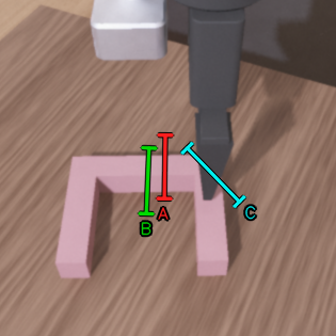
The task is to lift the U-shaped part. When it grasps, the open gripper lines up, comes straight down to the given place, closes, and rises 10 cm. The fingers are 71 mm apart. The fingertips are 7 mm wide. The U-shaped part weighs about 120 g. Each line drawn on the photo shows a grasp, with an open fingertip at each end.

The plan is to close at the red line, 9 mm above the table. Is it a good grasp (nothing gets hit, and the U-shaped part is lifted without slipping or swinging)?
Yes.
